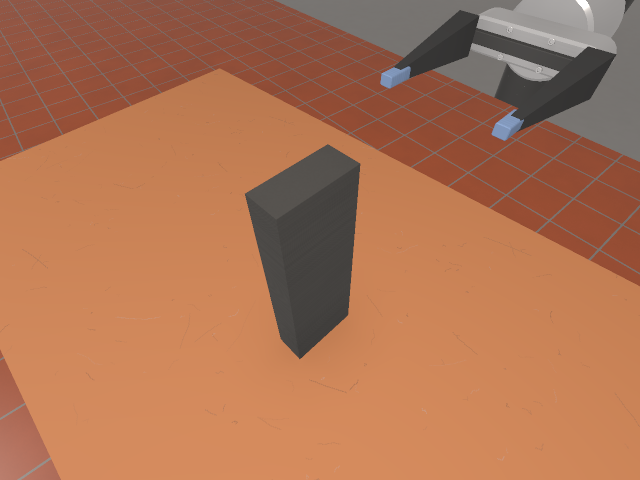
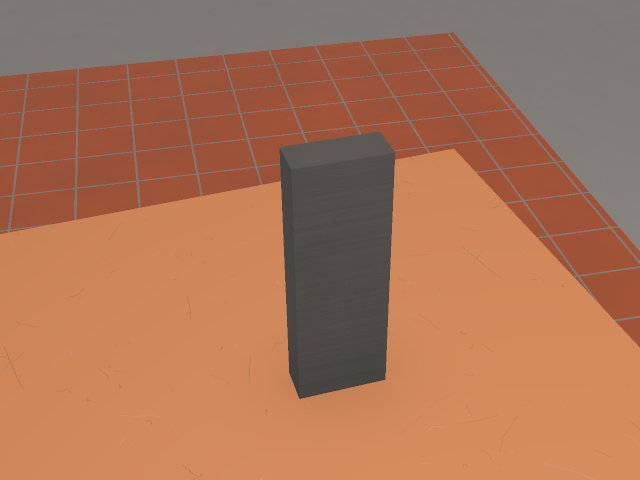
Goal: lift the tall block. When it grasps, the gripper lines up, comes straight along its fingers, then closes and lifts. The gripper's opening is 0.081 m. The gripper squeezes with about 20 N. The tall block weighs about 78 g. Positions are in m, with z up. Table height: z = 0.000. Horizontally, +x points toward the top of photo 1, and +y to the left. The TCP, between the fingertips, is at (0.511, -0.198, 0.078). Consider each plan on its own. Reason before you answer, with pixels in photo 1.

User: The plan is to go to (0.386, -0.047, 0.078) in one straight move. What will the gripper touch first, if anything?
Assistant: Path of the gripper's tip: (437, 104) to (161, 256)
Height above the table: 0.078 m to 0.078 m
After 0.126 m, a finger hits the tall block at (353, 231).
Answer: The tall block

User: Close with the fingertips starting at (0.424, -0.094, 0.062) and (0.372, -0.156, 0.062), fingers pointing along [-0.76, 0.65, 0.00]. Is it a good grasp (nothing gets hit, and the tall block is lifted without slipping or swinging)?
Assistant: Open fingertips: (276, 216) and (401, 298)
Their height above the table: 0.062 m
Way in: clear.
The fingers overlap it by 0.007 m from their tips.
Width at the pads: 0.017 m
Once gripped, the pads press on it head-on.
Weight: about 78 g
Center of mass: (311, 271)
The pads can hold that.
Answer: Yes

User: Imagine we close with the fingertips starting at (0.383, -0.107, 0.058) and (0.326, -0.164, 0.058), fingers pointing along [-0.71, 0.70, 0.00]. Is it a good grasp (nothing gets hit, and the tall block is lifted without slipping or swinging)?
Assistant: Open fingertips: (296, 283) and (439, 407)
Their height above the table: 0.058 m
Way in: a finger hits the tall block at (328, 237).
Answer: No
